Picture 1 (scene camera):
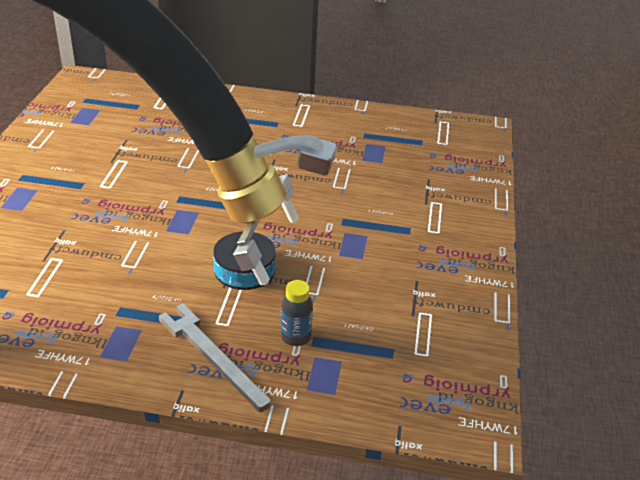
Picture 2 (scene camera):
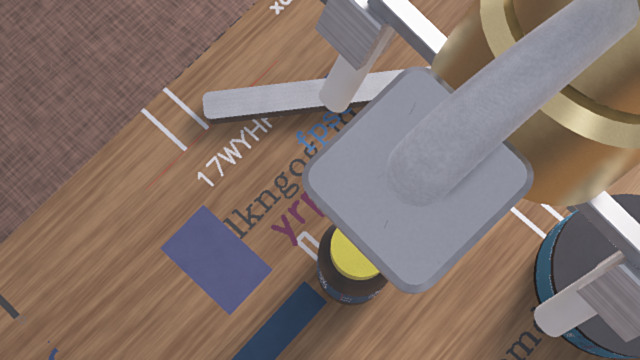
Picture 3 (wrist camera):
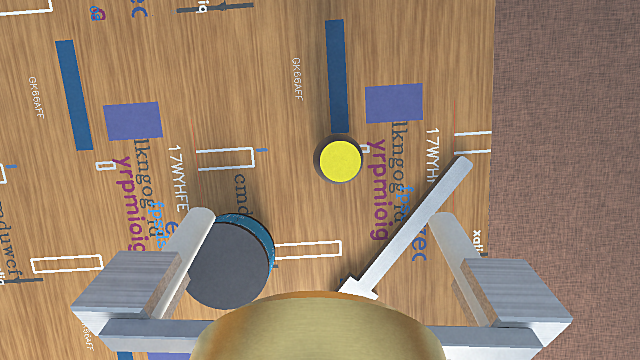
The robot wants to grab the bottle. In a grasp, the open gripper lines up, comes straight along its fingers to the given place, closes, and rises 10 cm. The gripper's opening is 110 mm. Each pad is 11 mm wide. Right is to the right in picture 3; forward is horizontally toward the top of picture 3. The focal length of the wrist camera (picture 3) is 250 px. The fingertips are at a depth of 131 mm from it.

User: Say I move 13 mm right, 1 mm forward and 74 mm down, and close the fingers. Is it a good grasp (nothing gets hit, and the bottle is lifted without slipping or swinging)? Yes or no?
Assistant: No

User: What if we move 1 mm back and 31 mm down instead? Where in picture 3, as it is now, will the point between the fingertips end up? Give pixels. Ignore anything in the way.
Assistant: (322, 203)
